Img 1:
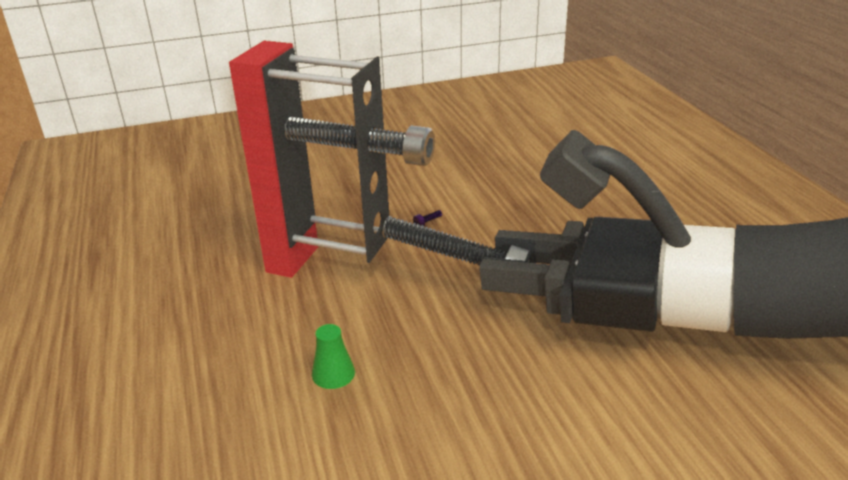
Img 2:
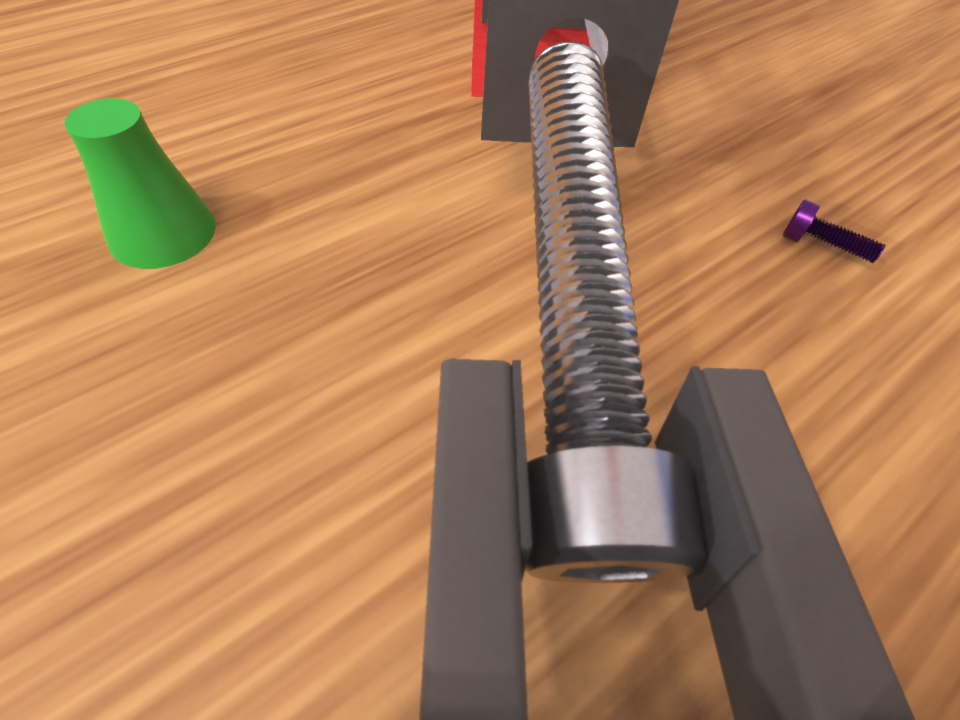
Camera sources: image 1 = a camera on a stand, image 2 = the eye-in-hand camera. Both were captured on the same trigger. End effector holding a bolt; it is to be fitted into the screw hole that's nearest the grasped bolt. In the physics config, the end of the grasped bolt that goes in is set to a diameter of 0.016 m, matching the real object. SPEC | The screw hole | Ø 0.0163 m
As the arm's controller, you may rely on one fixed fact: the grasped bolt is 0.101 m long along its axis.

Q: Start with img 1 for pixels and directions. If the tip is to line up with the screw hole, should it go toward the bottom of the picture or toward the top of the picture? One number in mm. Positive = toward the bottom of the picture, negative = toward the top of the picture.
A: -1.2
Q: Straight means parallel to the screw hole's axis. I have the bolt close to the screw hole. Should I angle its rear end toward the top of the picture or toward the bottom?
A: Top
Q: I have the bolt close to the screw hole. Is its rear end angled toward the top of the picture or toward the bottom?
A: Bottom
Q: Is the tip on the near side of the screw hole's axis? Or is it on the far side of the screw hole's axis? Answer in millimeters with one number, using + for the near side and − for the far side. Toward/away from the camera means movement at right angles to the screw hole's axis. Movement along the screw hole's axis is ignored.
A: 1.6
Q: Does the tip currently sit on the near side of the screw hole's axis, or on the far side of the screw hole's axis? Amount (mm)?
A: 1.6 mm to the near side
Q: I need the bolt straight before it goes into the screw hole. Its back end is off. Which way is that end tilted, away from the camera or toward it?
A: Away from the camera.
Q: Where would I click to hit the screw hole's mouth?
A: x=378, y=223
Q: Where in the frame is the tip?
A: x=386, y=226
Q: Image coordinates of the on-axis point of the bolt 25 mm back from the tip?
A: x=419, y=236
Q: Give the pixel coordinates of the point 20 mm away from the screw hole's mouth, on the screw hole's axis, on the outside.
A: x=404, y=227
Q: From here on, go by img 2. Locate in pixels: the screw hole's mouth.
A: x=571, y=57
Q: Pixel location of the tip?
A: x=565, y=73
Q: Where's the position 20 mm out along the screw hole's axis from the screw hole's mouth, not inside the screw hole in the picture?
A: x=580, y=108
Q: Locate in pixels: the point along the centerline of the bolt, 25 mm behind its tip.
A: x=572, y=158
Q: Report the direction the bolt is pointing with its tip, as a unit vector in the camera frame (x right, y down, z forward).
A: [0.01, -0.89, 0.46]
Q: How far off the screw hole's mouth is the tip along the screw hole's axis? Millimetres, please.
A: 6.9 mm
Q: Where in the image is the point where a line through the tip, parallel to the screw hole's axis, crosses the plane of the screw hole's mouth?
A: x=562, y=57
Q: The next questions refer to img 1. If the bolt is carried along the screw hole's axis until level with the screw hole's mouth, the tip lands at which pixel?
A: x=377, y=224
